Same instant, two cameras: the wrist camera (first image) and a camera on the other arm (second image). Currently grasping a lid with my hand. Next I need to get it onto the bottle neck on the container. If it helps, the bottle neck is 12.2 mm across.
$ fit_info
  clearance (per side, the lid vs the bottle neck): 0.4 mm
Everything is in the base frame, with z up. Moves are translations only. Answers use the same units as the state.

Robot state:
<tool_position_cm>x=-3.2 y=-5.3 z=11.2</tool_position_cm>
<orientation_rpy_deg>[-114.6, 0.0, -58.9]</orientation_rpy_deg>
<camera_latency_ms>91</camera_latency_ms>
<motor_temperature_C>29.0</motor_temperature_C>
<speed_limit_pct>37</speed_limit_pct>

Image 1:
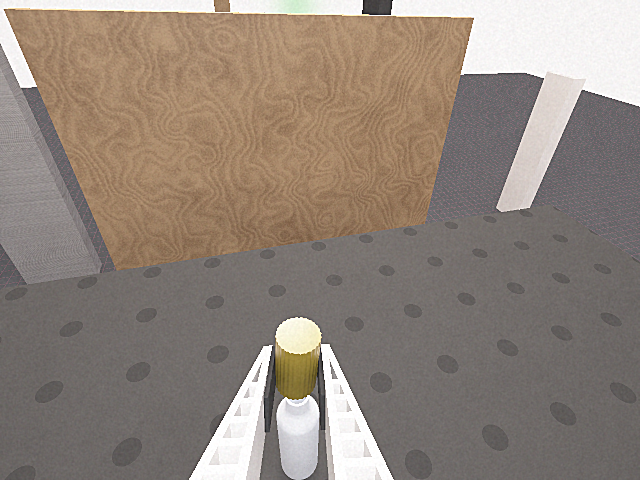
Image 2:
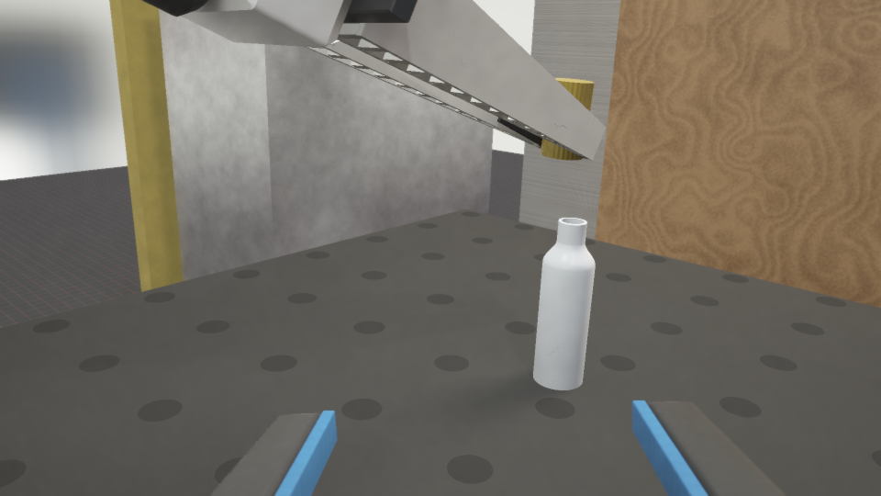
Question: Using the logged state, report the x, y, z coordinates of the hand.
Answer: x=-3.2 y=-5.3 z=11.2
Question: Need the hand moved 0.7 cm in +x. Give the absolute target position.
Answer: x=-2.5 y=-5.3 z=11.2
